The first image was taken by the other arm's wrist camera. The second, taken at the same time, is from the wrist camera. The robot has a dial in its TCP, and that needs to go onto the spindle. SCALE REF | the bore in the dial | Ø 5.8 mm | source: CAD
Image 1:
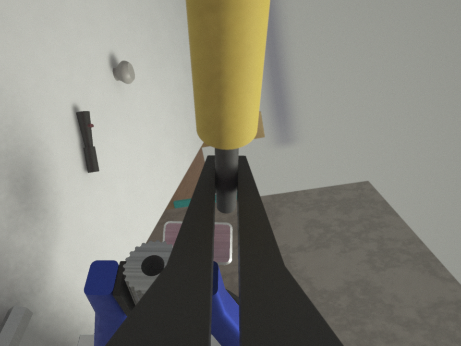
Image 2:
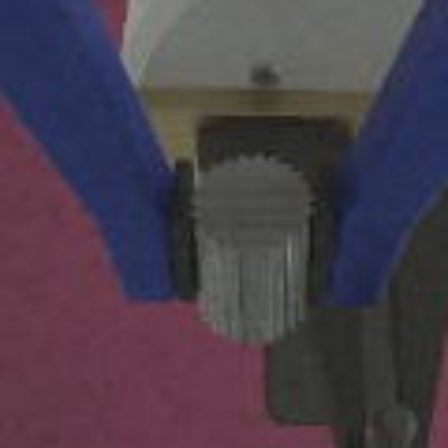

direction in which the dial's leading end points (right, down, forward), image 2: [0.00, 0.46, 0.89]
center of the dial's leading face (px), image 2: [253, 297]
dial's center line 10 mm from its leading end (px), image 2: [252, 252]
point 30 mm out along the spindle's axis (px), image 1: [225, 256]
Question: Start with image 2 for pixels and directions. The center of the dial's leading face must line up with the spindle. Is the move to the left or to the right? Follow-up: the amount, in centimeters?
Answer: 2.04 cm right
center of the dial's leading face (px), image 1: [152, 265]
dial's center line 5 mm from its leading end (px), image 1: [155, 274]
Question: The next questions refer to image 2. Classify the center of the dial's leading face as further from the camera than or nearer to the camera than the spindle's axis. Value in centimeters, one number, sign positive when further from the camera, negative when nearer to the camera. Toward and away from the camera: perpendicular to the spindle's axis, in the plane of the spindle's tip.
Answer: +1.38
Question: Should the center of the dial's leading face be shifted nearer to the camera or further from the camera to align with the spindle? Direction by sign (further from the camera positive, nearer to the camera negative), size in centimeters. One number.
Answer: -1.38
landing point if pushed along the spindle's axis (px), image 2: [253, 302]
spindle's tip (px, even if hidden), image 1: [226, 207]
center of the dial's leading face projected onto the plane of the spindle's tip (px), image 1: [152, 263]
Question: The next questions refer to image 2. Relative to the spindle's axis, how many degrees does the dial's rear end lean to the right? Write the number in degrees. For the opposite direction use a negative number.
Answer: -2
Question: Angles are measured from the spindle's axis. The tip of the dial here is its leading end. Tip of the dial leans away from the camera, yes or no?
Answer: No
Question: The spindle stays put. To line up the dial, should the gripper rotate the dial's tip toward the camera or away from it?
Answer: Rotate the tip 2° away from the camera.
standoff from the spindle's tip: 0.13 cm
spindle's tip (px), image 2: [396, 420]
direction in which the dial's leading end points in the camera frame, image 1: [0.04, -0.68, -0.74]
